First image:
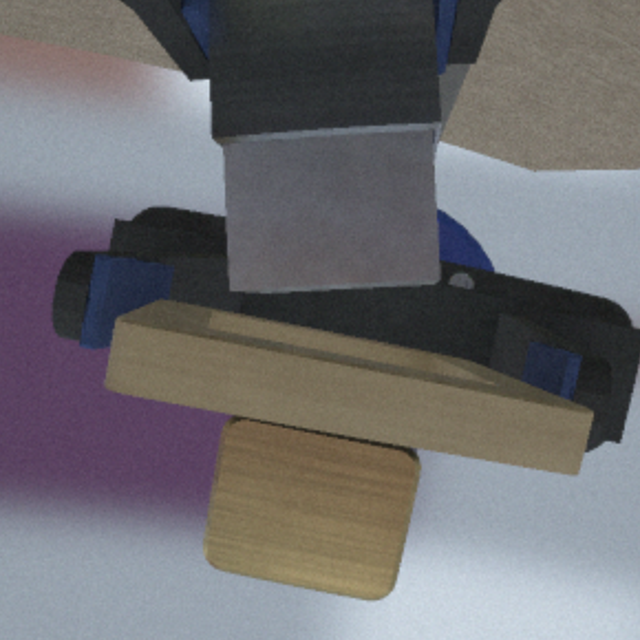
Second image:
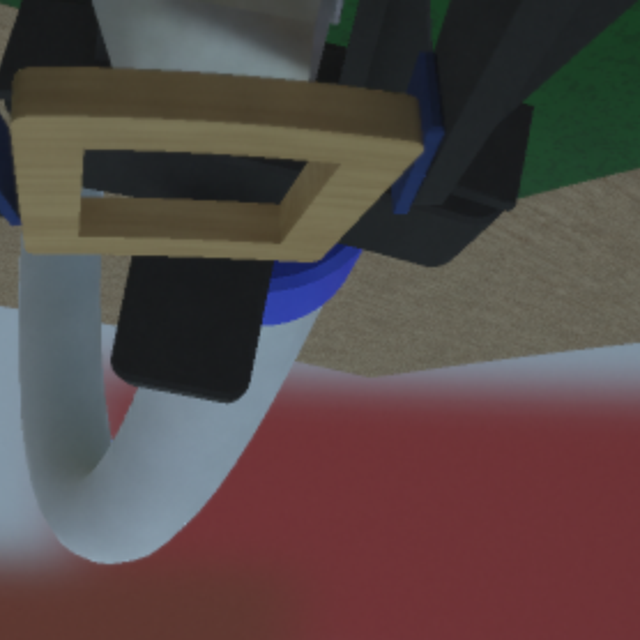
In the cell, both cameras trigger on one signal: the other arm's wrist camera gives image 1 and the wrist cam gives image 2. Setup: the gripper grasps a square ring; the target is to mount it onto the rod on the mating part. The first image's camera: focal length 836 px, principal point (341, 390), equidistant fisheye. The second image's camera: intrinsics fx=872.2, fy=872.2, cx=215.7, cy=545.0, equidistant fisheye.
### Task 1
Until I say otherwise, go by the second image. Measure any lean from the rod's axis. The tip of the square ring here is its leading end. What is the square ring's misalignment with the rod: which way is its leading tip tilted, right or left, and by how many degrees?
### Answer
Left, 14 degrees
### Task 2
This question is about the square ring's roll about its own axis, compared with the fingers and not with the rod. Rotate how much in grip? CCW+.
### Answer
+12°
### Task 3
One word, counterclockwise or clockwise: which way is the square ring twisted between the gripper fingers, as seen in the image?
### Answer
clockwise
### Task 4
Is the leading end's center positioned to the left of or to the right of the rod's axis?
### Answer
Right
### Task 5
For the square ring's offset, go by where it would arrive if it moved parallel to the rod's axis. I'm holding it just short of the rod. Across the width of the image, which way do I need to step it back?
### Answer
To the left.
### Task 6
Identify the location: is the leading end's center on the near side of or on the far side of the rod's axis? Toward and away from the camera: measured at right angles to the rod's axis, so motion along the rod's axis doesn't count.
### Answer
Far side
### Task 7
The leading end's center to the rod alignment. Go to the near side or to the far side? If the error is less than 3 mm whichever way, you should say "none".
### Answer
Near side
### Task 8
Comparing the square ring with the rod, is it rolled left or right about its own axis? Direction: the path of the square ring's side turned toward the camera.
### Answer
Right
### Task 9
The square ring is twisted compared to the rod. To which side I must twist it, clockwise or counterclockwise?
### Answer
Counterclockwise
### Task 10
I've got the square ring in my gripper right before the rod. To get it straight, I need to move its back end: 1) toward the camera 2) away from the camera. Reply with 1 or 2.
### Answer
2
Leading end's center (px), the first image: (338, 343)
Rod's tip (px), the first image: (342, 286)
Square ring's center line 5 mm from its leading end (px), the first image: (329, 389)
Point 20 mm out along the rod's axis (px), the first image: (350, 448)
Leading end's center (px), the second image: (195, 157)
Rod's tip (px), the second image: (205, 59)
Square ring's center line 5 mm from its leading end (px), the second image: (196, 194)
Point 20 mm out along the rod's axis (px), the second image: (158, 218)
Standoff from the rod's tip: 6.4 mm
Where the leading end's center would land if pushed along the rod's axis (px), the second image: (208, 113)
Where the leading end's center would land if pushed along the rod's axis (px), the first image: (335, 284)
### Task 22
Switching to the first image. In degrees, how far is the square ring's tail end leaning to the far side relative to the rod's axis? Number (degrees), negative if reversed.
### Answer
+1
